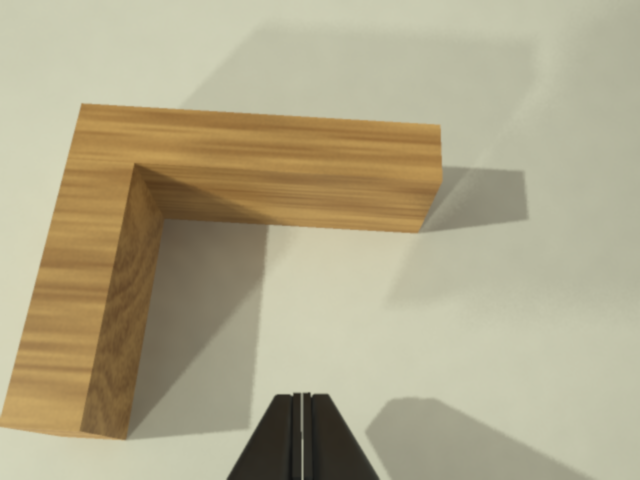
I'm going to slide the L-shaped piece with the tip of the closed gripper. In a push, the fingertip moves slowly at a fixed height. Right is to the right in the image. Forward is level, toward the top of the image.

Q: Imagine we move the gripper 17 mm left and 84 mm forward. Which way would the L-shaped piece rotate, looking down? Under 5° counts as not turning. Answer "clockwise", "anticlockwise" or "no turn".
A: anticlockwise
